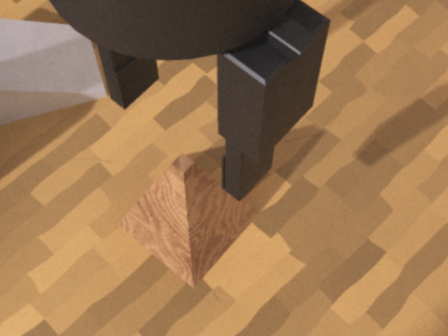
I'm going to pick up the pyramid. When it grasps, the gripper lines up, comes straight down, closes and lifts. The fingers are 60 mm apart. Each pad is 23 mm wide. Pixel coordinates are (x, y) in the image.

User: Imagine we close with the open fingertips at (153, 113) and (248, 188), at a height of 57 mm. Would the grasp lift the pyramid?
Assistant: Yes.
